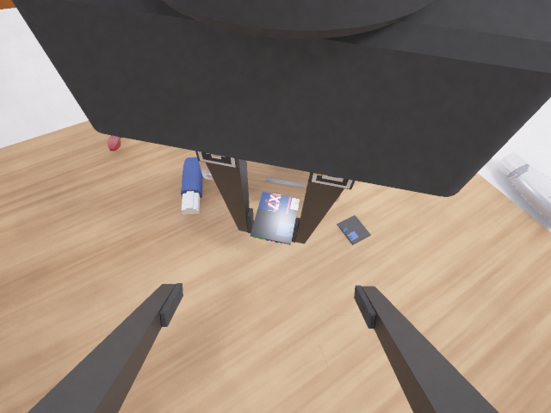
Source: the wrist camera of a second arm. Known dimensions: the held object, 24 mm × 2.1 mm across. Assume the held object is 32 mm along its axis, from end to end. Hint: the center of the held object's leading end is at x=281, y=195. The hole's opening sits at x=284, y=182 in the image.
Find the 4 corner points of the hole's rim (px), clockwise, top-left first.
x=266, y=177, x=304, y=184, x=303, y=187, x=266, y=180
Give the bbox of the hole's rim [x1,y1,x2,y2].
[266, 177, 304, 187]
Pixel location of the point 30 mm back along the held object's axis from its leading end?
x=270, y=237
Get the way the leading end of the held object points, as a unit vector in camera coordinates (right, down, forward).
[0.21, -0.83, 0.52]
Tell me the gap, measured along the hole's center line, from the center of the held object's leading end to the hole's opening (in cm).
1.2 cm
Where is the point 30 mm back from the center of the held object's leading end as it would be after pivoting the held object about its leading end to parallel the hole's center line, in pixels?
x=271, y=237
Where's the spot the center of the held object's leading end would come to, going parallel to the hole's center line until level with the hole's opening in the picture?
x=284, y=181
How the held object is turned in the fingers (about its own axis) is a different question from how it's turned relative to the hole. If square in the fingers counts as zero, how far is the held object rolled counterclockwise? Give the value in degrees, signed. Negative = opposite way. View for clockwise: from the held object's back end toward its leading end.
0
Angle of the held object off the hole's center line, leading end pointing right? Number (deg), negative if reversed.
1
